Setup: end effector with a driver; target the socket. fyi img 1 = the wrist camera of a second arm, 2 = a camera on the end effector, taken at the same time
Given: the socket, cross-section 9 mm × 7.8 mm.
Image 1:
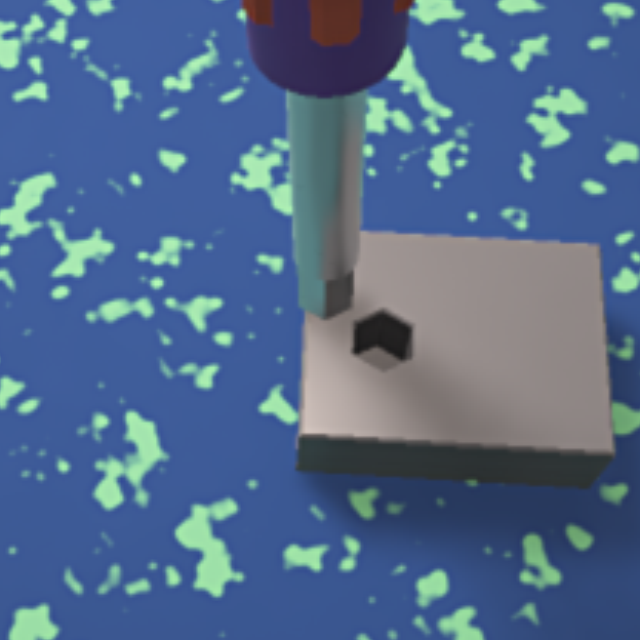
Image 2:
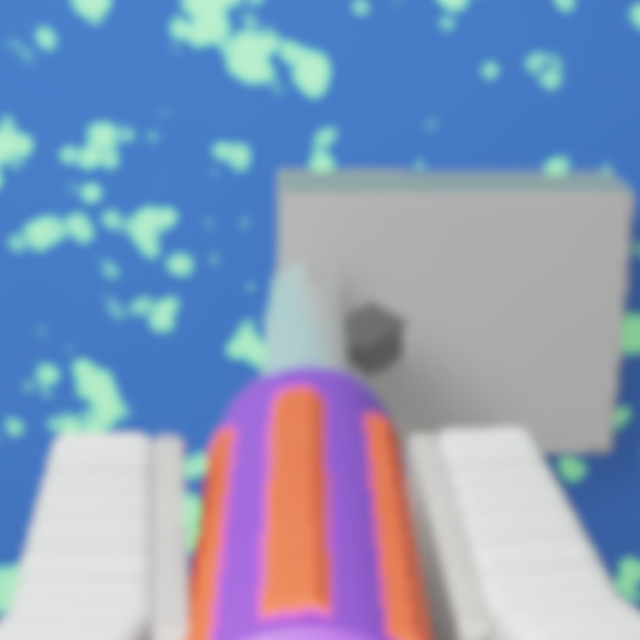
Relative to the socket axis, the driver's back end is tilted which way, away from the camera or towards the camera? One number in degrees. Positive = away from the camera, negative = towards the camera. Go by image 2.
-1

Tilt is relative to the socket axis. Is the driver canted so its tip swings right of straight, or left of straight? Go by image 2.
Right

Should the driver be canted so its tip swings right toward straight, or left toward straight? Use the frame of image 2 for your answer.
Left

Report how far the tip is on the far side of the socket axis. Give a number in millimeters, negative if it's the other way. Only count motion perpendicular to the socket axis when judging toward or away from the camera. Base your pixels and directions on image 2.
-8.0

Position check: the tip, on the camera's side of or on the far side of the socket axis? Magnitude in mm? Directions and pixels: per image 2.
8.0 mm to the camera's side
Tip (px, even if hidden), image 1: (326, 296)
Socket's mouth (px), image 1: (383, 339)
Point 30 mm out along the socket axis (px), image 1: (416, 197)
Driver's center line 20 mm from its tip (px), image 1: (326, 203)
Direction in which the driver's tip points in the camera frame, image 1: [0.06, 0.38, 0.92]
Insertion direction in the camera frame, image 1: [0.00, 0.38, 0.93]
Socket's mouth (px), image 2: (372, 340)
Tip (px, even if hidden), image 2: (305, 292)
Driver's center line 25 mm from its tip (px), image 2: (306, 367)
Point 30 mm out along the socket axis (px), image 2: (405, 443)
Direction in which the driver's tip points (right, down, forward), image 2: [0.09, -0.17, 0.98]
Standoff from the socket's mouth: 0.3 mm
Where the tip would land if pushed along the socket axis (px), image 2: (304, 291)
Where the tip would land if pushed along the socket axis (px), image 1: (326, 297)

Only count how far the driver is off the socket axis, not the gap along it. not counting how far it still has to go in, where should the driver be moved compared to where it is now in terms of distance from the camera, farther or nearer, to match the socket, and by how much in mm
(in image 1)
nearer, 5.0 mm

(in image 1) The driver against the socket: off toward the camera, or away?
away
